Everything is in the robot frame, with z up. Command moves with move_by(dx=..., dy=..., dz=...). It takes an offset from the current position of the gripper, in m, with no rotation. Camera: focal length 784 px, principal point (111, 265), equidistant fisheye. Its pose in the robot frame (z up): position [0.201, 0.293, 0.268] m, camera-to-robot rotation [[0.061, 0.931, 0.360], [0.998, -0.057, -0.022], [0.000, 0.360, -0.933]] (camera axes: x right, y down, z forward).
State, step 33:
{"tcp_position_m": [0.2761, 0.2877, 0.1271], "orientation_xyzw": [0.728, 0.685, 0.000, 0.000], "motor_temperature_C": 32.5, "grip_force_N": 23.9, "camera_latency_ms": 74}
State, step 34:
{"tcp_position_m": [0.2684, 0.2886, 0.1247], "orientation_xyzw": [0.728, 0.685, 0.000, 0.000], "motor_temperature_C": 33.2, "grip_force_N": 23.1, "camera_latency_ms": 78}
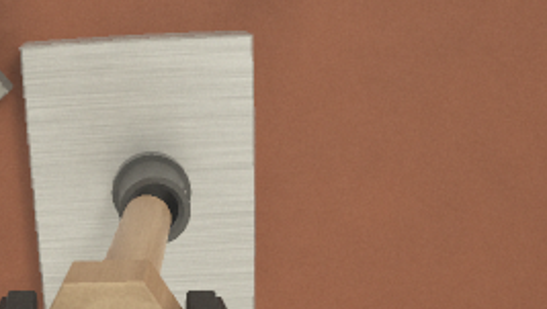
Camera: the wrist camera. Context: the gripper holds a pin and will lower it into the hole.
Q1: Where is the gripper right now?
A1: [0.2684, 0.2886, 0.1247]
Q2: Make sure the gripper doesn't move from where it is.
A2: move_by(dx=0.0000, dy=0.0000, dz=0.0000)
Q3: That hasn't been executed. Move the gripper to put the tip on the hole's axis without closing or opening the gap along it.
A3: move_by(dx=0.0002, dy=0.0026, dz=0.0000)
